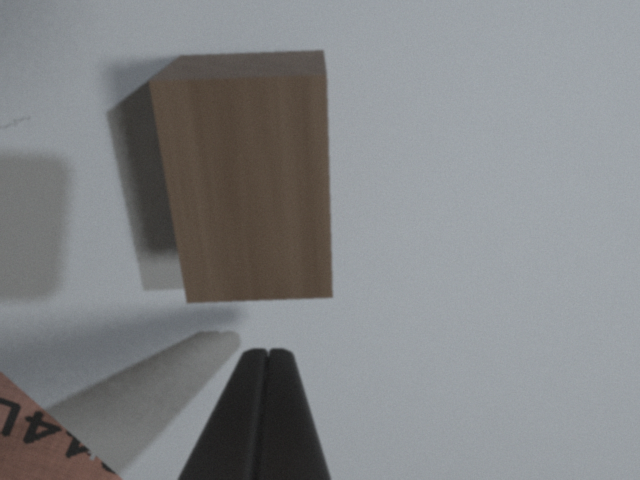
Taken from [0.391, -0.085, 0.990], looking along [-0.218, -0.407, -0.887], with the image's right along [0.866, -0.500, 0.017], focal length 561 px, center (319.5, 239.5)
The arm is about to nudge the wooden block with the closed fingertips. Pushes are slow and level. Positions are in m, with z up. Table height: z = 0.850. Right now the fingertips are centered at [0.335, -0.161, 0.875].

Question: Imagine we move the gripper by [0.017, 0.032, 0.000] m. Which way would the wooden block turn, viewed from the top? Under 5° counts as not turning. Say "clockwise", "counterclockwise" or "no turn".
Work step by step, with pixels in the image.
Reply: The push goes from [268, 355] to [258, 231].
In the image, it goes mostly up.
The center of mass is at [255, 175]. Projected to the push's height, it's at [251, 192].
The push's line passes through the center of mass.
Pushing up, through the center of mass, slides it with almost no turn.
Answer: no turn

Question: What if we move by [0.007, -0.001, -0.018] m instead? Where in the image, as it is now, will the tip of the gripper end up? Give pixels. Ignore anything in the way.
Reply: [296, 307]

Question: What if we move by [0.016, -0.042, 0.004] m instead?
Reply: [399, 445]

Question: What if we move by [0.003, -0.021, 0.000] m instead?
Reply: [319, 402]
